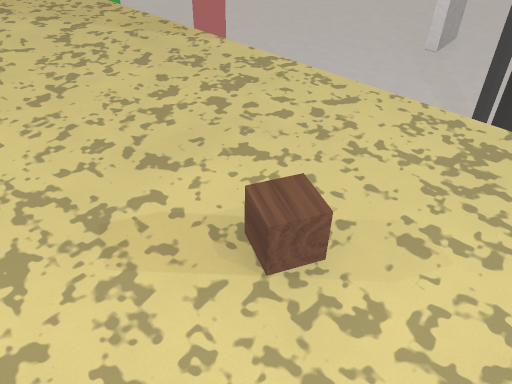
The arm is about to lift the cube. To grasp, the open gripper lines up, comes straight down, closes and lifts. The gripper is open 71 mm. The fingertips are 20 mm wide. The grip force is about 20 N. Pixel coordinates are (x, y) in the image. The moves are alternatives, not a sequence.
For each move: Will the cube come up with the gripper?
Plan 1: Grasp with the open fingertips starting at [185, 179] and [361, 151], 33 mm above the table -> No.
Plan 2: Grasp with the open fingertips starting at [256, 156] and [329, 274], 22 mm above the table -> Yes.
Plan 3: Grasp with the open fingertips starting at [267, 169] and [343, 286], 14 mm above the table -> Yes.
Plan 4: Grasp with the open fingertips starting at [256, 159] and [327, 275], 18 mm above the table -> Yes.
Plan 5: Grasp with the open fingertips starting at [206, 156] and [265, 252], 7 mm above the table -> No.
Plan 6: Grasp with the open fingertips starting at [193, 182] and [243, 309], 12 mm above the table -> No.
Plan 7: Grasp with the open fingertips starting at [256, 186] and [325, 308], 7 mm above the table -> Yes.
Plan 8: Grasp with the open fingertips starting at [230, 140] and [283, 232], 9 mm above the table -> No.
